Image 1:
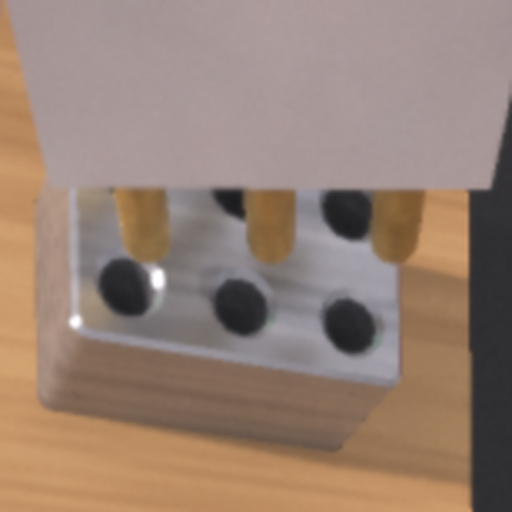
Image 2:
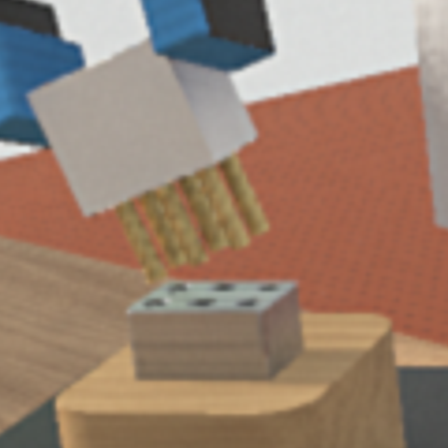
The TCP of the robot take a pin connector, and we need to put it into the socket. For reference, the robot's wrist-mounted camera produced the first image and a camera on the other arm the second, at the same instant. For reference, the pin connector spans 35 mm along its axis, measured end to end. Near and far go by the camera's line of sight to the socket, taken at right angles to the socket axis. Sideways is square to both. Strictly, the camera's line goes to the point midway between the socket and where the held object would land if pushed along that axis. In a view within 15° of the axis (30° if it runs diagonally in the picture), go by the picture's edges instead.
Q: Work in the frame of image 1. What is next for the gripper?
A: Swing the pin connector's back end 16° right and 11° farther from the camera, pivoting on its leading end. Shift the pin connector 1 mm right and 1 mm closer to the camera. Then guide it straight in.
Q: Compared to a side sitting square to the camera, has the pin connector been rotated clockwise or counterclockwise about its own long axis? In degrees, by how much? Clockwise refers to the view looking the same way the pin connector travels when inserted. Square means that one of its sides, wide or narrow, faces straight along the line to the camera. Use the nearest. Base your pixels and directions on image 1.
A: 0°
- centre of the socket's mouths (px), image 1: (242, 244)
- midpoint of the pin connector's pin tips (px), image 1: (270, 177)
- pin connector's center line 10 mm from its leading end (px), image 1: (269, 81)
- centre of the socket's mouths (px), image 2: (212, 294)
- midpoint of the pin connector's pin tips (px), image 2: (209, 255)
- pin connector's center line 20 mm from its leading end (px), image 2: (156, 142)
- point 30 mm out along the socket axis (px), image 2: (189, 111)
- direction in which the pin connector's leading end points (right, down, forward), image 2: [0.41, 0.91, 0.11]
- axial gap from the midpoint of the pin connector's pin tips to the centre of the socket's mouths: 6 mm
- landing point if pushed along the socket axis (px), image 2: (214, 292)
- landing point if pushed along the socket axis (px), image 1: (240, 227)
